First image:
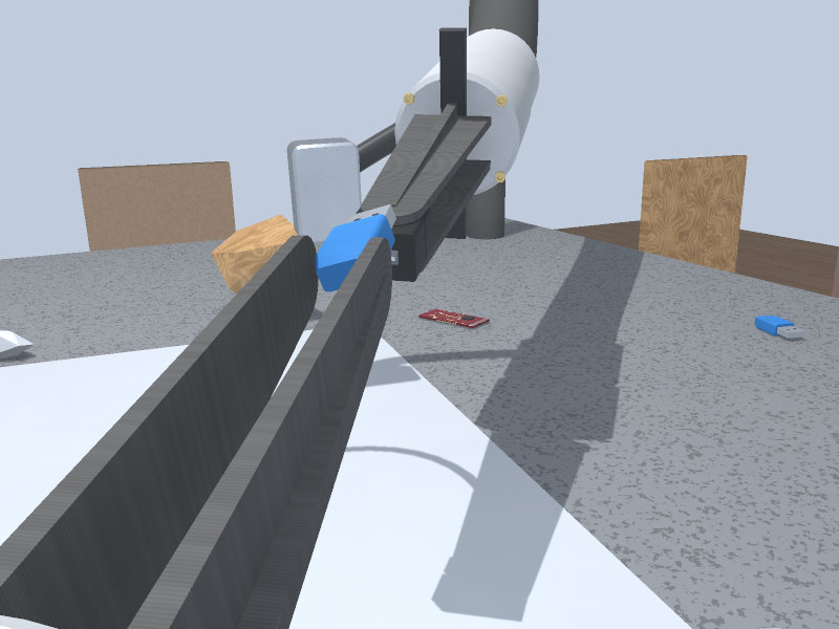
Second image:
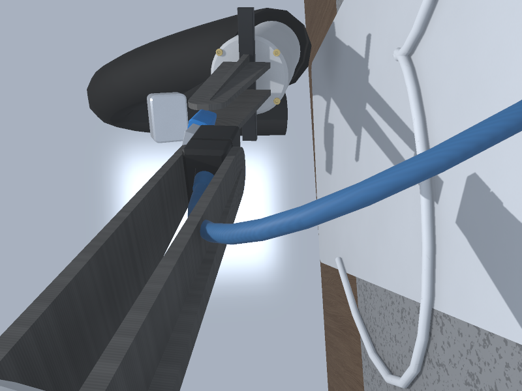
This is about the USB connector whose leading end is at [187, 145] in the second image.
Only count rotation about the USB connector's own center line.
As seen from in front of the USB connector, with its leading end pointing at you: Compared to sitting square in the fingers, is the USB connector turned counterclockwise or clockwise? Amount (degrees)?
Clockwise, 17°
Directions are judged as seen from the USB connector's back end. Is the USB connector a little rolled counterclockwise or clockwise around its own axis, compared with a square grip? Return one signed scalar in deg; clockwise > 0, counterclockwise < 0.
-17
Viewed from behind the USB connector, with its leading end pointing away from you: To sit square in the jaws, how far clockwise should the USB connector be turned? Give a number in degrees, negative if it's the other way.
17
